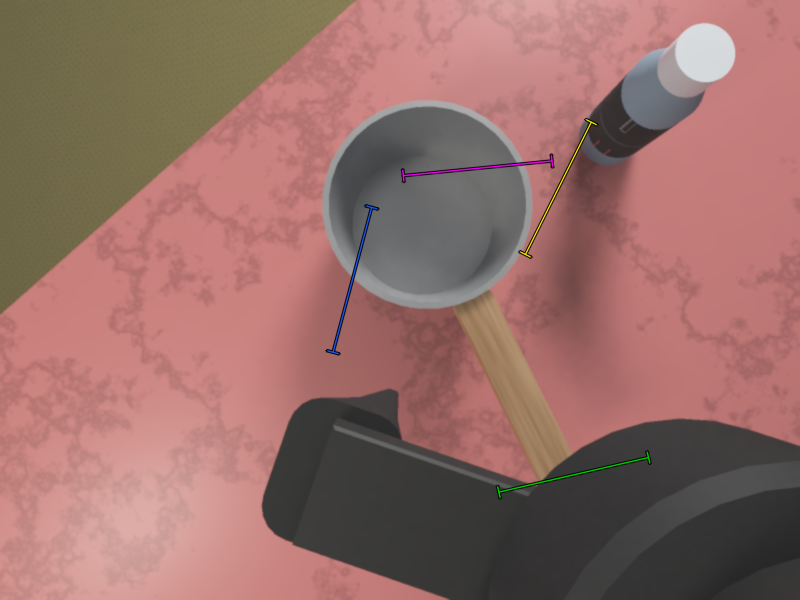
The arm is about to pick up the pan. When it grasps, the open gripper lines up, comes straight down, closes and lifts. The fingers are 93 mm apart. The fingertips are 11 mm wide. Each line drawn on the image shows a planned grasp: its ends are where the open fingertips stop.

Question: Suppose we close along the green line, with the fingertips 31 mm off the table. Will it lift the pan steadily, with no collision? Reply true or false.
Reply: false
